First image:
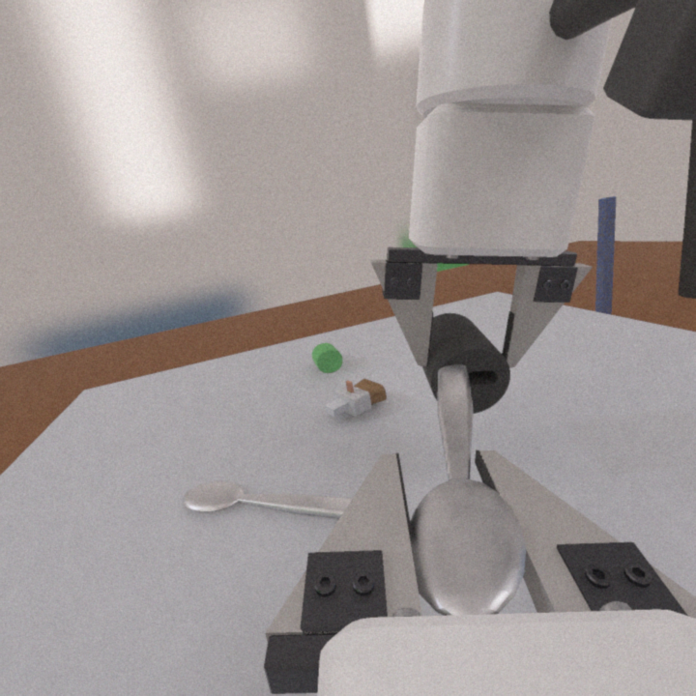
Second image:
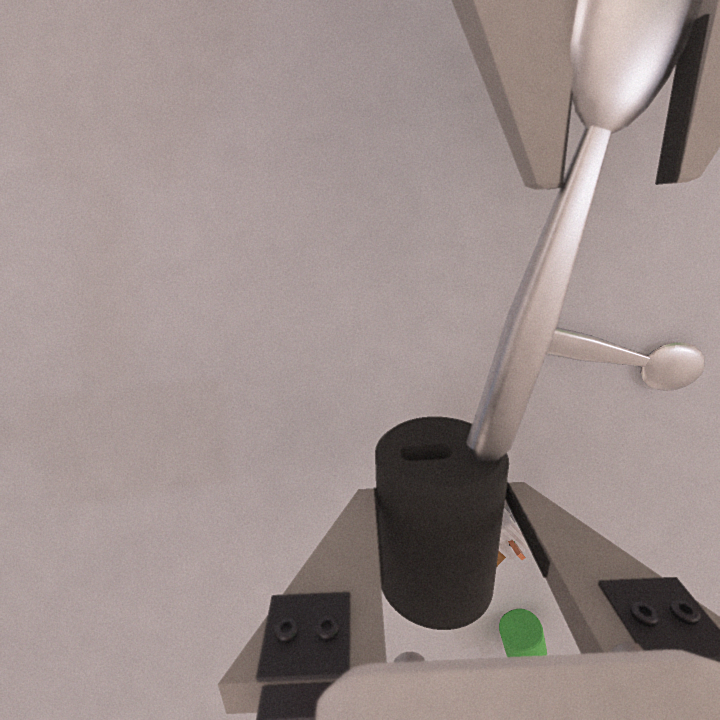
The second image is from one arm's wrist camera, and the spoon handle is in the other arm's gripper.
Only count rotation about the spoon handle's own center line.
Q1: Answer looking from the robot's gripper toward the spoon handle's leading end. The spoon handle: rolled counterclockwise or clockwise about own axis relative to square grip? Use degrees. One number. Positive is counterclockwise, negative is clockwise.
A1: +12
